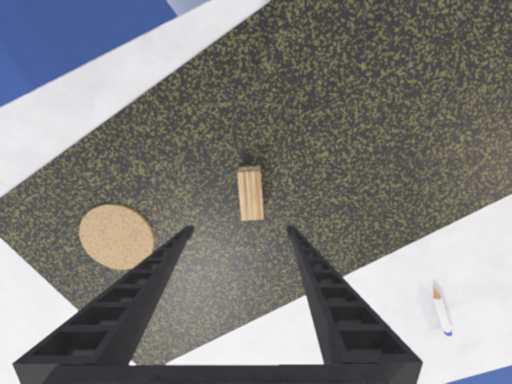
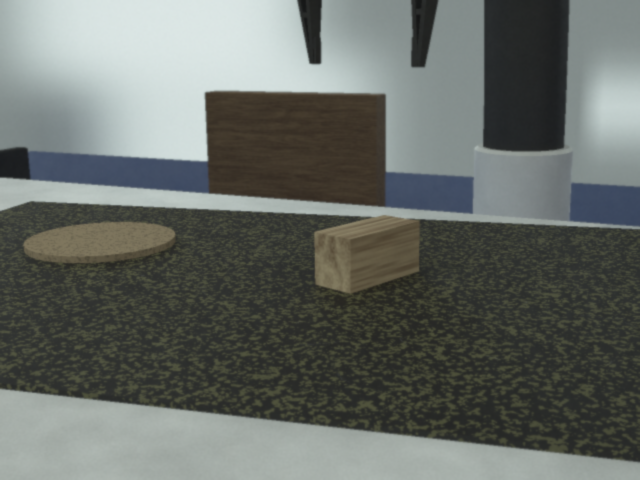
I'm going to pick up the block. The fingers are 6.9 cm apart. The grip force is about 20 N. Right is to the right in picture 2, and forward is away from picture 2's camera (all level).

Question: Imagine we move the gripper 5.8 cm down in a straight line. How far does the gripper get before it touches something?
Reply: All the way
